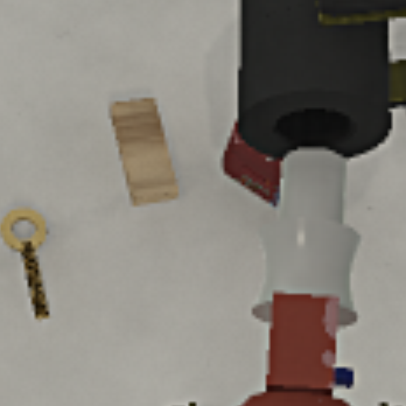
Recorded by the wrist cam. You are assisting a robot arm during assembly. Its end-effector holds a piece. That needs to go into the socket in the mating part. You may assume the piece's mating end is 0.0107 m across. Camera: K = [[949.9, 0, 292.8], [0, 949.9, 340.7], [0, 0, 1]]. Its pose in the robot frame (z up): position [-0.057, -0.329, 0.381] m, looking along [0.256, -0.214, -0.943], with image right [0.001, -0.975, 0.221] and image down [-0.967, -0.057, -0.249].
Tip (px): (314, 161)
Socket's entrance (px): (314, 129)
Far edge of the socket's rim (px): (314, 146)
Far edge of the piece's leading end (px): (314, 175)
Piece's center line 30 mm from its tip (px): (303, 338)
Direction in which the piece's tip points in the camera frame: [0.07, -0.97, 0.25]
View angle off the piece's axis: 65°
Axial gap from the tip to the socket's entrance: 3.5 mm
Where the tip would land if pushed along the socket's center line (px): (314, 142)
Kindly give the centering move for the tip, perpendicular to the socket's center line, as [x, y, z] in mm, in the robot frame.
[0.0, 1.2, 4.5]
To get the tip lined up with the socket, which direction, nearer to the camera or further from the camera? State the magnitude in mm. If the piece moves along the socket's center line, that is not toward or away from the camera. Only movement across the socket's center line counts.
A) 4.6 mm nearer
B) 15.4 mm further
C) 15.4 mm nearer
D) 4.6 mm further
A
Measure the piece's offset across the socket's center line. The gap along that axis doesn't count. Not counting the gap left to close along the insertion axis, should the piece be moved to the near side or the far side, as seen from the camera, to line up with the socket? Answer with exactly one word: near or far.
near
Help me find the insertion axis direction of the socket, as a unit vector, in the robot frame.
[1.00, 0.00, 0.00]
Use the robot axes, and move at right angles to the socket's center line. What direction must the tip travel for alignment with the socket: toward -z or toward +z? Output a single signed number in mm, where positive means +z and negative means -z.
4.5
